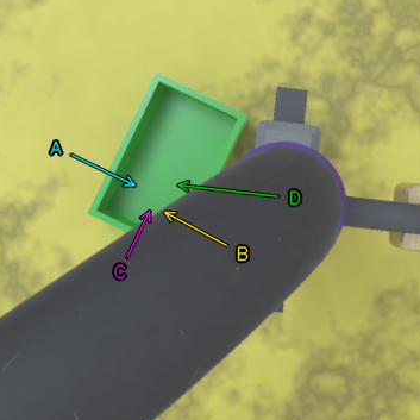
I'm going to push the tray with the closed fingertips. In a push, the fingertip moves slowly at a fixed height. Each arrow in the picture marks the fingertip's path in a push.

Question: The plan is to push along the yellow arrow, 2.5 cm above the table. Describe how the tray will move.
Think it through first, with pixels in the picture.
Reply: The push goes from (227, 245) to (165, 212).
In the picture, it goes mostly left.
The center of mass is at (171, 164).
The push's line passes below the center of mass.
Pushing left, below the center of mass, turns it clockwise.
Answer: It slides, and turns clockwise by about 20° (seen from above).
